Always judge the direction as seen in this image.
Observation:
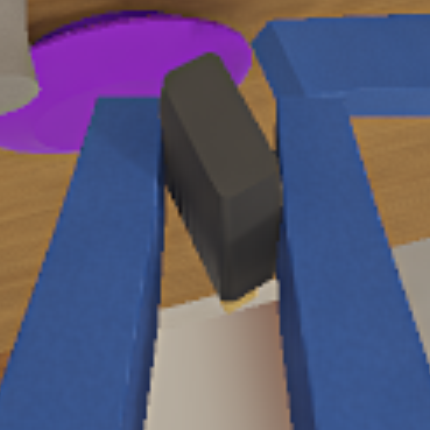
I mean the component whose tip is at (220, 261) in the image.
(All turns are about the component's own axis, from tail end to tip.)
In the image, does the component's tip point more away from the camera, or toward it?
away
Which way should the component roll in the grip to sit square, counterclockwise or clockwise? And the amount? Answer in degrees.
28° clockwise
